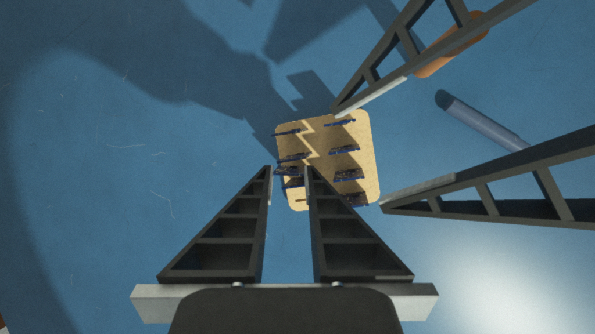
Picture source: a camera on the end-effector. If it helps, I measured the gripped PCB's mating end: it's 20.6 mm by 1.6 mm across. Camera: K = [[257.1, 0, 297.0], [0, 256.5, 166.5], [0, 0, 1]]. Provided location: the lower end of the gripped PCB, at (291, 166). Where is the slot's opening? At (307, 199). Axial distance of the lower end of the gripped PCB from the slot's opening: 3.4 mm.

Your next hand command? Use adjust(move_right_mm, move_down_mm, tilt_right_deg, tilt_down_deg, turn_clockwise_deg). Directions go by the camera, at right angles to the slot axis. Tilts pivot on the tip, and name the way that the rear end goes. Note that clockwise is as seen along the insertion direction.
adjust(12.6, 27.7, -9, 1, -11)
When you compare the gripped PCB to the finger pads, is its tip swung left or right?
right
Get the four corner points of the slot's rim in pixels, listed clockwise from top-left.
(295, 199), (320, 196), (320, 199), (295, 202)
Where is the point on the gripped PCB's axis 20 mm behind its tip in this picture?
(290, 170)
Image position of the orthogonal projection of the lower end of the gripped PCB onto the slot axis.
(307, 200)
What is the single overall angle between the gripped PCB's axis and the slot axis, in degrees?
9
